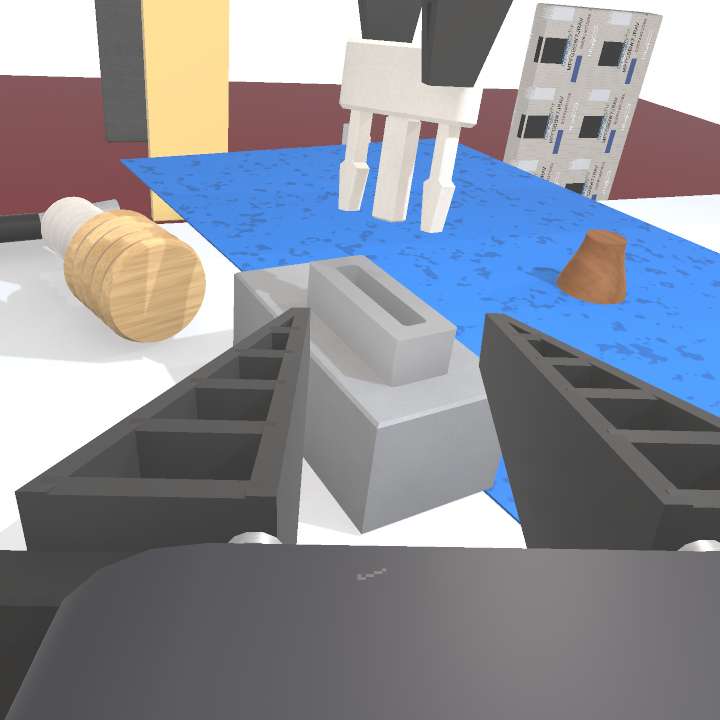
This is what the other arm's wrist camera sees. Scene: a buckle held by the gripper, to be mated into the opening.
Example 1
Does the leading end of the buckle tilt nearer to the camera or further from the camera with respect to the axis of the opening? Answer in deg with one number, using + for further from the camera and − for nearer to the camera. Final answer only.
-11

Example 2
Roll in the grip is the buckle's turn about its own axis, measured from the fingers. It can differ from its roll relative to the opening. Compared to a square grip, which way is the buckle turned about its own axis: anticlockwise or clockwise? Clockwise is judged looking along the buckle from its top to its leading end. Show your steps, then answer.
Across its leading end, its midline runs from (344,208) to (436,232)
Square in the fingers, that would run from (366,209) to (413,232)
So it's rolled about 30° anticlockwise
So: Anticlockwise

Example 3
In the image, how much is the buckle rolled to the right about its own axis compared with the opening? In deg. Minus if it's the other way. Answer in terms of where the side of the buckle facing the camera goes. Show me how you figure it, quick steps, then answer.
Across its leading end, its midline runs from (344,208) to (436,232)
Matched to the opening, that would run from (358,208) to (422,232)
So it's rolled about 20° to the right
So: 20

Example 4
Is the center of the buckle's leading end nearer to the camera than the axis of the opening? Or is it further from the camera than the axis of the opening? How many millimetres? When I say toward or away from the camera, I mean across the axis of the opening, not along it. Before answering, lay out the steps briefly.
Leading end at (388,219), opening at (378,293)
Gap along the axis ≈ 13.7 mm
Pushed straight in, it lands at (381,270)
Its miss has a component of 23.0 px further from the camera
Scale that way ≈ 1.68 px/mm
Offset = 23.0 / 1.68 = 13.7 mm
So: Further, 13.7 mm
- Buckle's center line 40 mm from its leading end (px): (415,45)
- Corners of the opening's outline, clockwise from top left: (334,267), (356,264), (428,321), (404,326)
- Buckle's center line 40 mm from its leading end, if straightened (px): (411,46)
